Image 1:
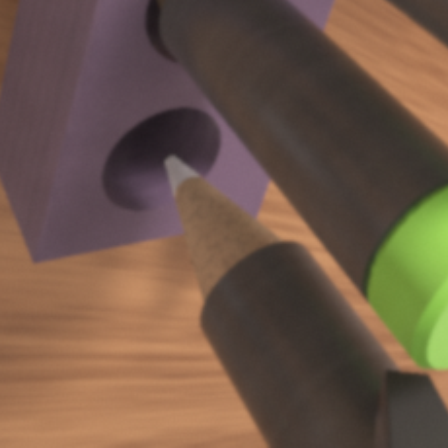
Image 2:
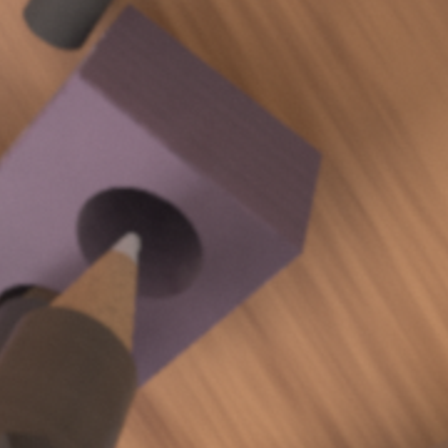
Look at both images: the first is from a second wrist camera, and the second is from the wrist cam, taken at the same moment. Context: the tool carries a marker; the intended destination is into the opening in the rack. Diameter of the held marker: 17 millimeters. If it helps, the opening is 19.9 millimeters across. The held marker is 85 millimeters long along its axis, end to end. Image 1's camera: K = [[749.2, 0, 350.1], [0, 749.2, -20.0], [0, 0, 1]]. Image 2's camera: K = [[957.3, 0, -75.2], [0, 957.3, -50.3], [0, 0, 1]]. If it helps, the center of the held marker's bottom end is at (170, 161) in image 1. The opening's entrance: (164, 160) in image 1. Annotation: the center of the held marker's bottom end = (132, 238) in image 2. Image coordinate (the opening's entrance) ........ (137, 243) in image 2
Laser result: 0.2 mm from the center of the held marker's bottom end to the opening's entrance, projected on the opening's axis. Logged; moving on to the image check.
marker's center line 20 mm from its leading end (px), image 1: (229, 248)
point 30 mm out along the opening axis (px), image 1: (256, 301)
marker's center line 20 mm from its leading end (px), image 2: (93, 321)
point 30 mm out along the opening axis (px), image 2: (76, 377)
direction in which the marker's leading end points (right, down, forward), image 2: [0.45, -0.32, 0.84]
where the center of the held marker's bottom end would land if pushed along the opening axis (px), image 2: (132, 237)
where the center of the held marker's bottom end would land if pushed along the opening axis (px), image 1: (170, 160)
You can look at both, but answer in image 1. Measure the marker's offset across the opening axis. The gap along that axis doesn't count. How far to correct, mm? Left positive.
0.7 mm
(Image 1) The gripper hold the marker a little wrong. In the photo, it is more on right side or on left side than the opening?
Right side
